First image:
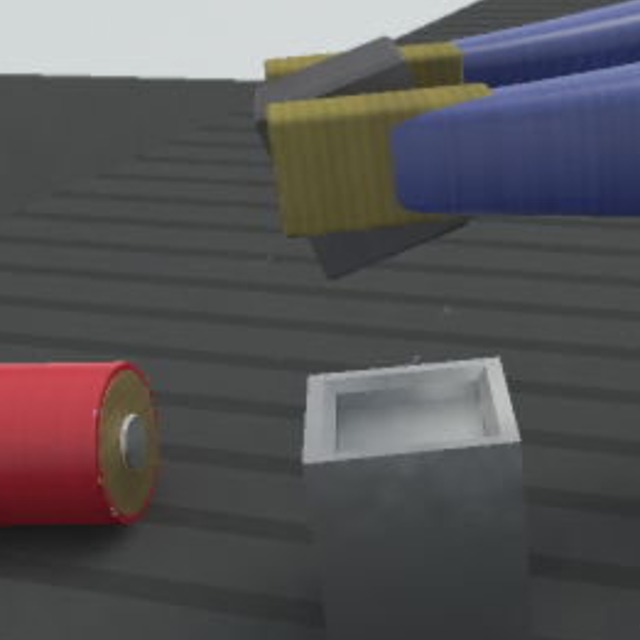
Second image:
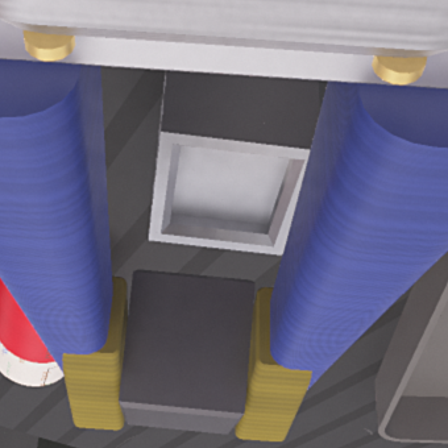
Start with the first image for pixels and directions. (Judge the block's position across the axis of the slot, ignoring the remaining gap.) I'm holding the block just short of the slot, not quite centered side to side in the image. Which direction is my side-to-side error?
Rightward.
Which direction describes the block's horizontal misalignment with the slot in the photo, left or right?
Right
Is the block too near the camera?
No
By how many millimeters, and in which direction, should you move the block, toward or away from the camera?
7 mm toward the camera
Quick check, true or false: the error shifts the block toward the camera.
False
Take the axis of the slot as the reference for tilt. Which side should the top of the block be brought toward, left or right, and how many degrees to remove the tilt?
Right, 17°
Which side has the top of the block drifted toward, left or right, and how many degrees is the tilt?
Left, 17°
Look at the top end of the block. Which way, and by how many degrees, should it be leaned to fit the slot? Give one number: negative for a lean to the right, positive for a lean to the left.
-17°
